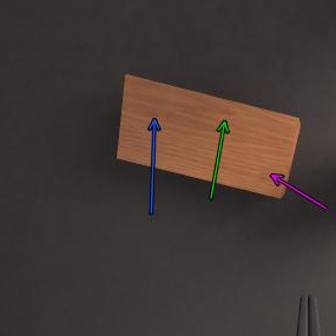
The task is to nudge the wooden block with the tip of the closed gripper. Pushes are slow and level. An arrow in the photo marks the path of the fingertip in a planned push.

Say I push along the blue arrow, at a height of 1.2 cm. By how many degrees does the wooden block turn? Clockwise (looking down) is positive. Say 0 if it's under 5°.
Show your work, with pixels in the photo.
The push goes from [151, 213] to [154, 119].
In the photo, it goes mostly up.
The center of mass is at [215, 141].
The push's line passes left of the center of mass.
Pushing up, left of the center of mass, turns it clockwise.
Answer: 24
